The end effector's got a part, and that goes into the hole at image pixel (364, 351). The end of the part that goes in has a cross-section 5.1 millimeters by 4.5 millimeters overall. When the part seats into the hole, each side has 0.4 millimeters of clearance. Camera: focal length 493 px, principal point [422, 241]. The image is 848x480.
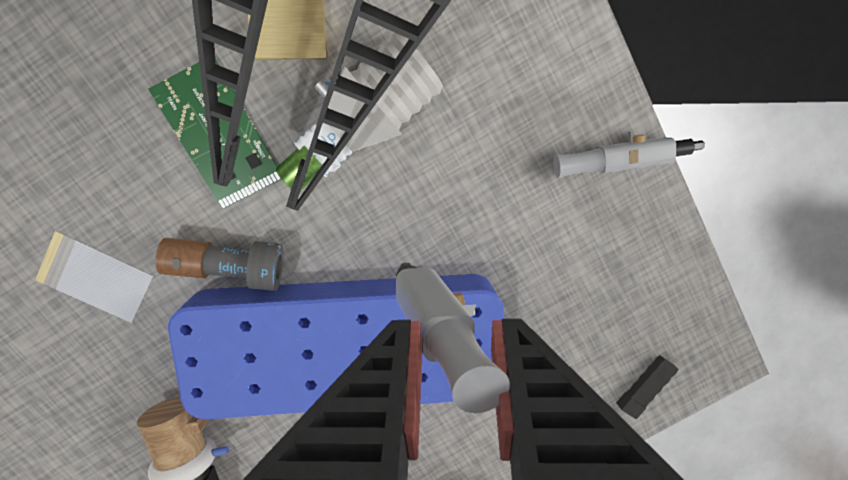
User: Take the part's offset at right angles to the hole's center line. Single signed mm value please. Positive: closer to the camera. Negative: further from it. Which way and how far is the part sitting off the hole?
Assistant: 63
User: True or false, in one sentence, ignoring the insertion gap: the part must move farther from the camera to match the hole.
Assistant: True, it must move farther from the camera.
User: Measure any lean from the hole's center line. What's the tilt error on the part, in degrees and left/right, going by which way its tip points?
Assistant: 10° left
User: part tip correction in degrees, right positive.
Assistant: 10
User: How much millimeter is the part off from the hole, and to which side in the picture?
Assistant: 15 mm to the right
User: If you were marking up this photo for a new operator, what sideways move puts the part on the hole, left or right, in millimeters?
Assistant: Left, 15 mm
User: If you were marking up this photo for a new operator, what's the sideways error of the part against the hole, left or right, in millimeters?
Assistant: Right, 15 mm
